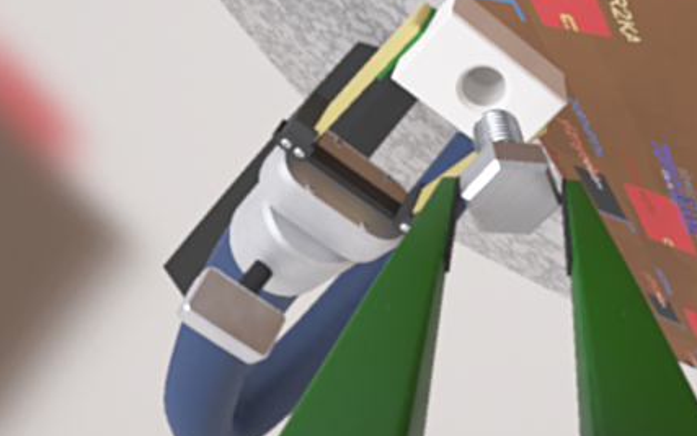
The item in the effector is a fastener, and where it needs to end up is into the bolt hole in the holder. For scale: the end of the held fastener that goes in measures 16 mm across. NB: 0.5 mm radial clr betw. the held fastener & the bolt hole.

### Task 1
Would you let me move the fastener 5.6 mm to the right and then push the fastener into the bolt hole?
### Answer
No. That move goes the wrong way. Swing the fastener's tail end 9.3 deg to the left, pivoting on its leading end. Move the fastener 5.6 mm to the left. Then slide it straight in.
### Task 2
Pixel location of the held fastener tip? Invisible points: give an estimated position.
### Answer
(495, 128)
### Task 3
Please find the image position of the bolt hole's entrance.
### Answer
(483, 89)
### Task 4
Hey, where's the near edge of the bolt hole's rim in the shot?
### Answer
(485, 68)
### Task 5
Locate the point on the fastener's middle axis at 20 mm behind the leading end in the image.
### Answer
(503, 161)
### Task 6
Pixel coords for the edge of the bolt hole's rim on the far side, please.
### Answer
(481, 109)
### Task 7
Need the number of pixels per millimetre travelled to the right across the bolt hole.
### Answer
2.7
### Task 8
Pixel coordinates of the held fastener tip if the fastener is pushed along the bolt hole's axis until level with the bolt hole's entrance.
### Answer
(498, 90)
